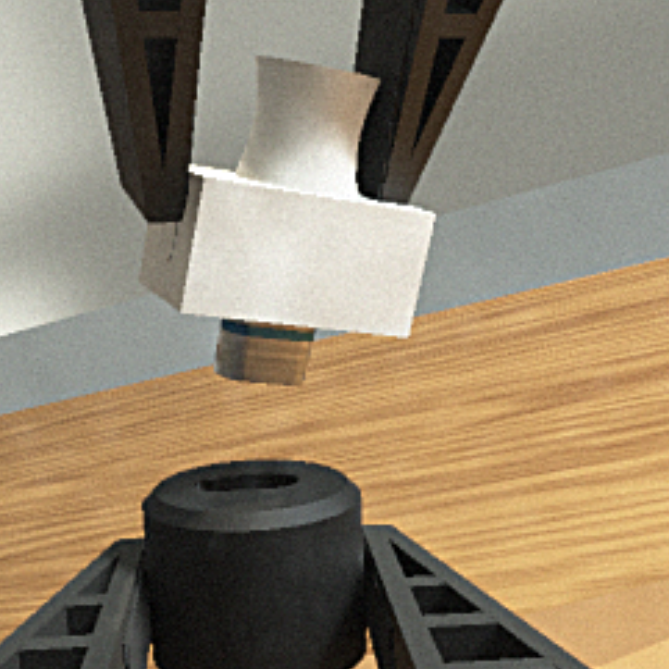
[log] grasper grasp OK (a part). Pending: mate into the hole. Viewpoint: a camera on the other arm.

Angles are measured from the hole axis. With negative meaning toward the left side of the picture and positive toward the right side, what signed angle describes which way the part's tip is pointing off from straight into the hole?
-13.6°

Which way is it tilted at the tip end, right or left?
left

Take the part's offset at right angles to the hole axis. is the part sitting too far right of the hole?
yes

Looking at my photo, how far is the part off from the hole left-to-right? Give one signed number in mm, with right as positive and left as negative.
+2.8 mm

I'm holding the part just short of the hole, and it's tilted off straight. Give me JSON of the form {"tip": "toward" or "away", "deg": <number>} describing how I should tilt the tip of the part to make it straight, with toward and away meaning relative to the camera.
{"tip": "toward", "deg": 3.6}

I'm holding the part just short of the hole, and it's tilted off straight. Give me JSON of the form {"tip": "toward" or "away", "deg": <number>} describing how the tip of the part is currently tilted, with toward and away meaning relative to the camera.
{"tip": "away", "deg": 3.6}

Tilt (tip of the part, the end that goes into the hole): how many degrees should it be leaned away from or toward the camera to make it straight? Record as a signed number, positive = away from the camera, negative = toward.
-3.6°
